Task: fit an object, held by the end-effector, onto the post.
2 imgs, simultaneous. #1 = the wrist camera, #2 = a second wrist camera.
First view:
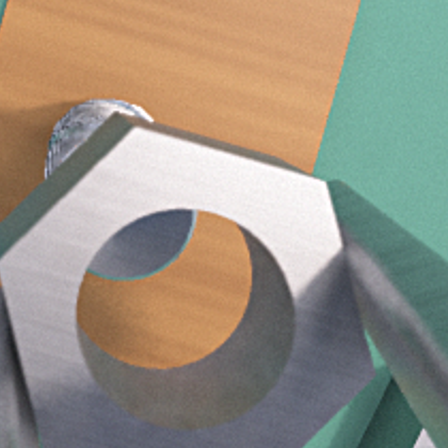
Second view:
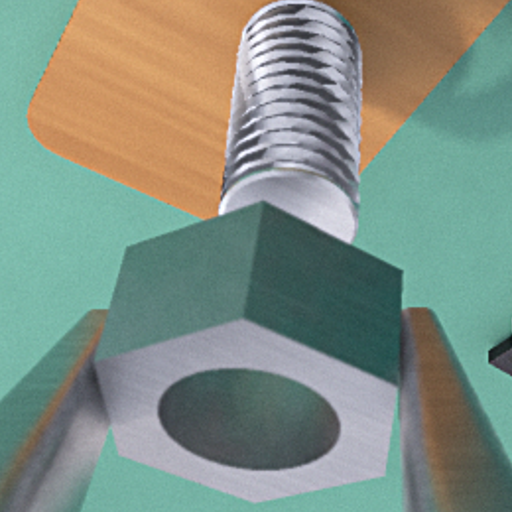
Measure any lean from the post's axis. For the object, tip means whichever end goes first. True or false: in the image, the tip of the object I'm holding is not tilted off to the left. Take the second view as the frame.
True

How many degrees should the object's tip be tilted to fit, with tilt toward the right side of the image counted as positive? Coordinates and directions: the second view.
-3.2°

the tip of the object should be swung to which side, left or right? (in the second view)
left

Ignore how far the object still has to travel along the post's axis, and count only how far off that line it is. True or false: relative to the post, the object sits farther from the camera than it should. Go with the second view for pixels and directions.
False

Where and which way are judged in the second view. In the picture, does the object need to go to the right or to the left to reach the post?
It needs to go to the right.
